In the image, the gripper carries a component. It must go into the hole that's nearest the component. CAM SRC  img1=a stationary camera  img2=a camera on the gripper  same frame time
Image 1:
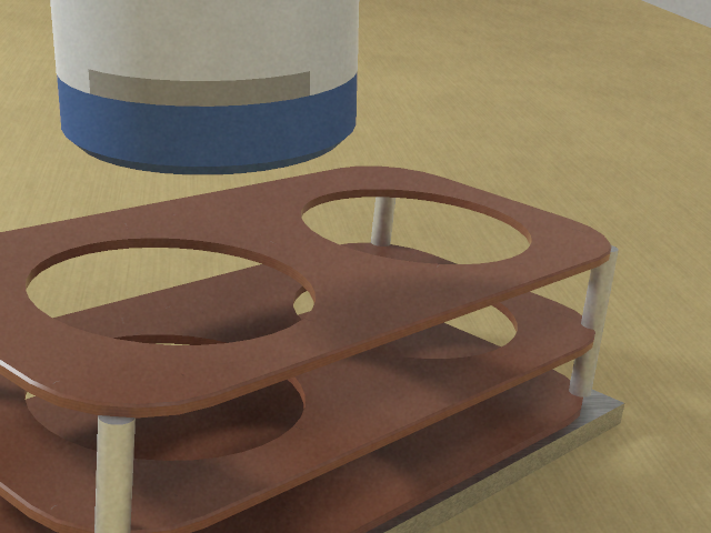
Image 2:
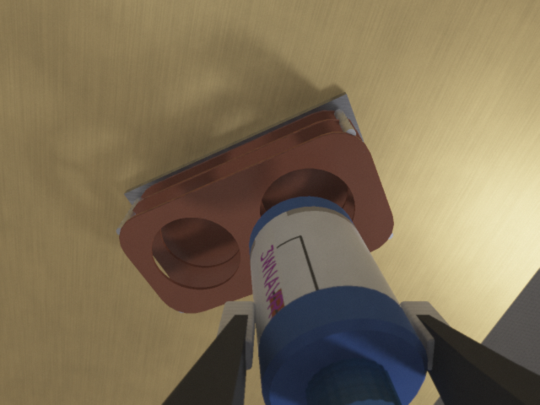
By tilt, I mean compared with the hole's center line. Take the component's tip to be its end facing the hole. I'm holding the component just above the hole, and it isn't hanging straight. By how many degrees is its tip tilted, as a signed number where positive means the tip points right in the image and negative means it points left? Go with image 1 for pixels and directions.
5°
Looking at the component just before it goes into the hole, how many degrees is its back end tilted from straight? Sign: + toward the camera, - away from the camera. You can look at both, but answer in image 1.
+3°
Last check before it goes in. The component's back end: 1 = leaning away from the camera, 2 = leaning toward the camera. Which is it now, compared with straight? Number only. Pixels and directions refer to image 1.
2
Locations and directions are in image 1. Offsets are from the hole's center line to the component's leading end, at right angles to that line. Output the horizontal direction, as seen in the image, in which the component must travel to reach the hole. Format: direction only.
left
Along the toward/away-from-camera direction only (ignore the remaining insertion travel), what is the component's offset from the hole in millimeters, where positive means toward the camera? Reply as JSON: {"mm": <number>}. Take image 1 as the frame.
{"mm": -0.8}
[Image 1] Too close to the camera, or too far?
Too far.
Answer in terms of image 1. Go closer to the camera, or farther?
Closer.
